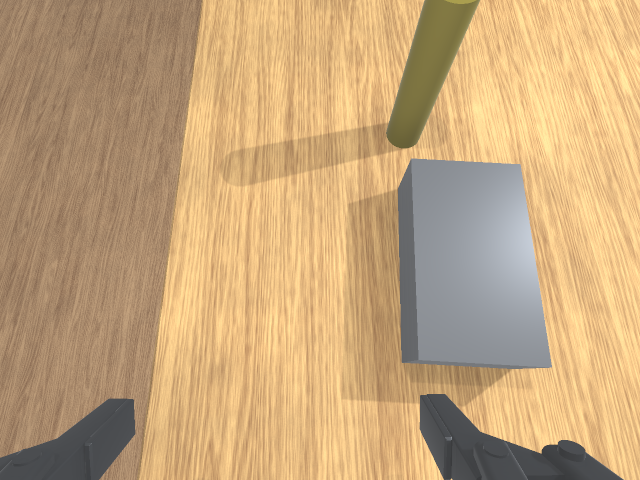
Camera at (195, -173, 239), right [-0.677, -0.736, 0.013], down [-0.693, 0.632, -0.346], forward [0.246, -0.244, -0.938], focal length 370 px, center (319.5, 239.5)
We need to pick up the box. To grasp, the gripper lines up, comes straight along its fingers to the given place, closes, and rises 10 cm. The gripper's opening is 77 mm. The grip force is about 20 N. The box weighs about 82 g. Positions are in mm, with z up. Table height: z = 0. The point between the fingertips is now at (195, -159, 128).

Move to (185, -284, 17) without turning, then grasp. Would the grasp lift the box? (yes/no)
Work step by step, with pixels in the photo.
Open fingertips: (396, 262) and (518, 261)
Their height above the table: 17 mm
Way in: clear.
The fingers overlap it by 27 mm from their tips.
Width at the pads: 69 mm
Once gripped, the pads press on it head-on.
Weight: about 82 g
Center of mass: (461, 262)
The pads can hold that.
Answer: yes

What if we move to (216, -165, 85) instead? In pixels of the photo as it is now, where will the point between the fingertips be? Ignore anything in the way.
(264, 351)

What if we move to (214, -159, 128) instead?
(236, 361)

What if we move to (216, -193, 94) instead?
(317, 298)

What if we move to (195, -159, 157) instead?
(264, 427)

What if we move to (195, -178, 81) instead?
(323, 369)

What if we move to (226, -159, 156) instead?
(175, 312)

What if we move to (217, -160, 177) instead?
(165, 335)
